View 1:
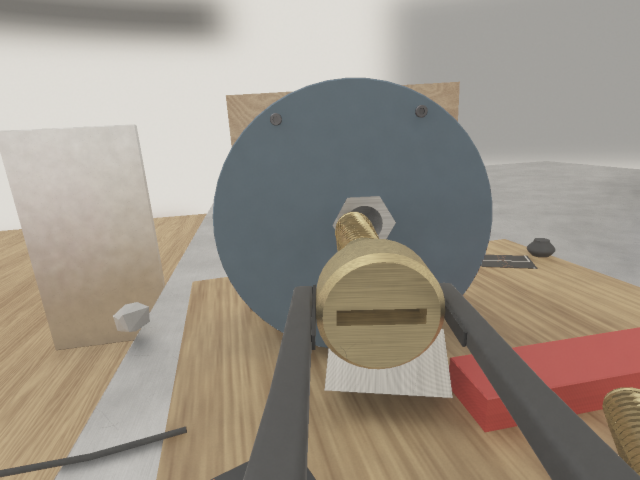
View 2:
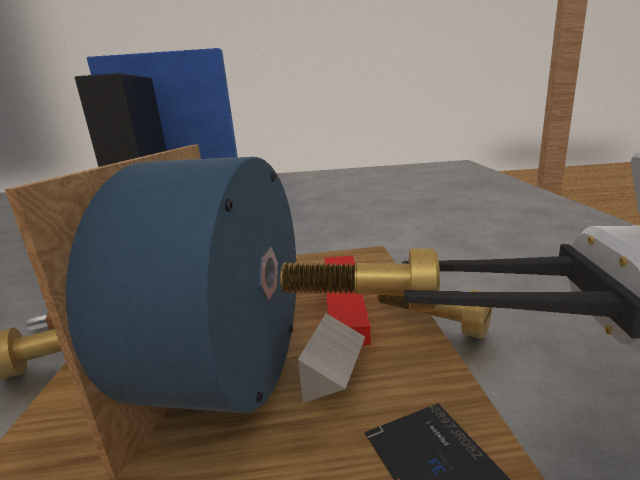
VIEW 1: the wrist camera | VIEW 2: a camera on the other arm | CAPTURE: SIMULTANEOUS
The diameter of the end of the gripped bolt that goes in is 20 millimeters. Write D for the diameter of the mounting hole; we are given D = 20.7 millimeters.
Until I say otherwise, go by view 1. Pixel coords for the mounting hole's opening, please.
(364, 224)
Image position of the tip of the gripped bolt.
(353, 229)
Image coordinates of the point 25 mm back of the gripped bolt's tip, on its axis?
(358, 243)
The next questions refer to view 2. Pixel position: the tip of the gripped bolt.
(283, 277)
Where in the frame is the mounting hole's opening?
(270, 273)
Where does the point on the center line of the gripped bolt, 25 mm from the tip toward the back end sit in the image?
(322, 278)
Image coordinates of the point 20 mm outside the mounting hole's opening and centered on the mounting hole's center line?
(299, 273)
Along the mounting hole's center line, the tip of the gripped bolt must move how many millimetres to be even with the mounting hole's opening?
11.3 mm
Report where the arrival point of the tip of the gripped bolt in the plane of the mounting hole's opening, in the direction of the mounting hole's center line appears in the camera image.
(267, 277)
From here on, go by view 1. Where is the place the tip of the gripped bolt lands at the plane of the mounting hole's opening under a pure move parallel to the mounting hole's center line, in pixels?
(352, 224)
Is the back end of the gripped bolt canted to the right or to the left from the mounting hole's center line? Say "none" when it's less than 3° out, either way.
none
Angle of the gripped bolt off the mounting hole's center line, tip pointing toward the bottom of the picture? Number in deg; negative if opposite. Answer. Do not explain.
-1
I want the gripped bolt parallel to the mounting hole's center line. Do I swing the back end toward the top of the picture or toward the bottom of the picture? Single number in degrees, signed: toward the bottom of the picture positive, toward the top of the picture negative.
-1
